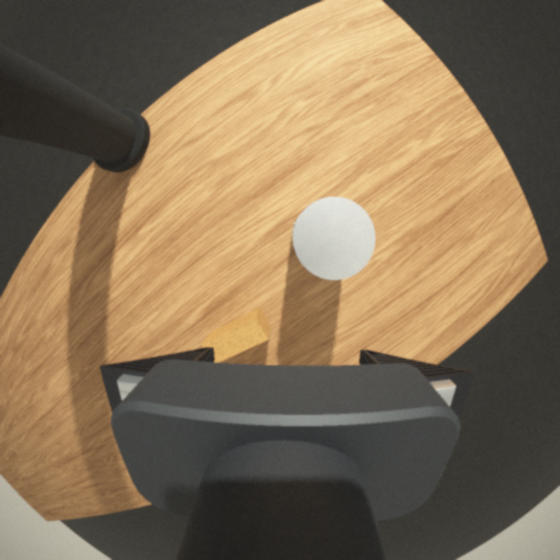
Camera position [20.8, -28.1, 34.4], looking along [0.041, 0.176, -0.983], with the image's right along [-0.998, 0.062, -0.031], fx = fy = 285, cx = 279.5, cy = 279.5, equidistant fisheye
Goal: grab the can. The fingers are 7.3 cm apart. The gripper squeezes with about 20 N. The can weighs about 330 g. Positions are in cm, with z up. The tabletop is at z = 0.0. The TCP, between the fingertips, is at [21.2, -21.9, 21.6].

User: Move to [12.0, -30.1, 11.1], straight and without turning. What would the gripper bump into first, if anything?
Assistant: The can
